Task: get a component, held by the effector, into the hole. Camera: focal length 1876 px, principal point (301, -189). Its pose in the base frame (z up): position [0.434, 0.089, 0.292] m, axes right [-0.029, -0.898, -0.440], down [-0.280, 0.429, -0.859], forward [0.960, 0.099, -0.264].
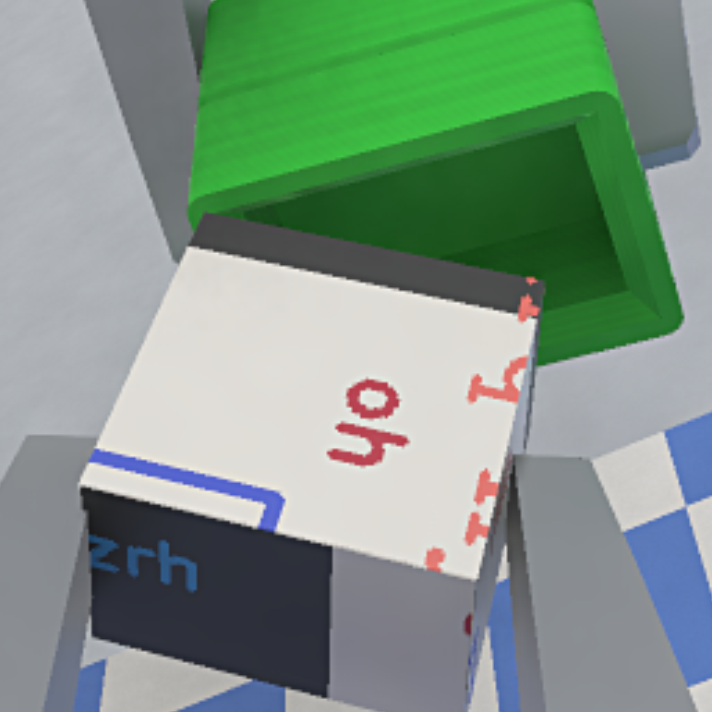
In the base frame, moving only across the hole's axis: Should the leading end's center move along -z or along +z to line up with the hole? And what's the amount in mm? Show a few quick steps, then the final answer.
Move right ≈ 6.1 mm, along [-0.05, -0.93, -0.37]
Move to the far side ≈ -1.1 mm, along [0.14, 0.36, -0.92]
z: 6.1 × -0.37 + -1.1 × -0.92 = -1.2 mm
Answer: -z, 1.2 mm
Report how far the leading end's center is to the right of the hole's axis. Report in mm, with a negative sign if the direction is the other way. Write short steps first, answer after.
Leading end at (368, 321), hole at (438, 266)
Gap along the axis ≈ 5.1 mm
Pushed straight in, it lands at (366, 280)
Its miss has a component of 72.7 px left
Scale that way ≈ 11.93 px/mm
Offset = 72.7 / 11.93 = 6.1 mm
Answer: -6.1
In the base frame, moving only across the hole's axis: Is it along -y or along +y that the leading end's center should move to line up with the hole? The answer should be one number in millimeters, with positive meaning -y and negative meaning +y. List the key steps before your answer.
Move right ≈ 6.1 mm, along [-0.05, -0.93, -0.37]
Move to the far side ≈ -1.1 mm, along [0.14, 0.36, -0.92]
y: 6.1 × -0.93 + -1.1 × 0.36 = -6.1 mm
Answer: +6.1
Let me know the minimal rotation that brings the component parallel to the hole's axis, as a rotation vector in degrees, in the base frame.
[-2, -1, 16]
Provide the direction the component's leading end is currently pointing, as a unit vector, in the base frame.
[0.92, -0.37, 0.09]
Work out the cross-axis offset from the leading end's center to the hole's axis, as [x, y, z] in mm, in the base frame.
[-0.4, -6.0, -1.3]
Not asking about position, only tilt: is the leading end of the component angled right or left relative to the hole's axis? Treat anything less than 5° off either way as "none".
Right
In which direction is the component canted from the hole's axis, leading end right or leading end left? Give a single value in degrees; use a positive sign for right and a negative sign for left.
+16
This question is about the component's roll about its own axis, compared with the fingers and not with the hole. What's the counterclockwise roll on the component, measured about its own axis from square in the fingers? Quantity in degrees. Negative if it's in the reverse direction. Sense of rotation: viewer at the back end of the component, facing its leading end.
+1
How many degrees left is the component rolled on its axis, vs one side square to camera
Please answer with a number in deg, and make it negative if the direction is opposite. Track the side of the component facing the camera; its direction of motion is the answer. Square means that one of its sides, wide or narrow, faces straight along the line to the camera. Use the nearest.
+11
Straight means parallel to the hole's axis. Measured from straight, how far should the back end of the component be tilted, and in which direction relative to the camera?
5°, toward the camera
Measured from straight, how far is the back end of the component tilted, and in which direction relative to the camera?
5°, away from the camera
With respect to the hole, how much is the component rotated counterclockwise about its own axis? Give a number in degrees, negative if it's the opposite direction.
-20
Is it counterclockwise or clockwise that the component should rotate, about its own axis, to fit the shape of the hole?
Counterclockwise
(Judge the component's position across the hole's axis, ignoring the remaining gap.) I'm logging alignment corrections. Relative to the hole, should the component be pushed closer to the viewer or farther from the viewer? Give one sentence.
It should be pushed closer to the viewer.
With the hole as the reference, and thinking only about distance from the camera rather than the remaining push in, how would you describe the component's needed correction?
Closer to the camera
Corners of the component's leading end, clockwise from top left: (204, 211), (545, 280), (529, 429), (208, 358)
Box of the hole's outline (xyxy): [241, 137, 632, 387]
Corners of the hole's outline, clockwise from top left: (241, 226), (578, 137), (632, 306), (308, 387)
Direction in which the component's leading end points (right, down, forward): [0.27, -0.50, 0.82]
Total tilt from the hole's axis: 16°
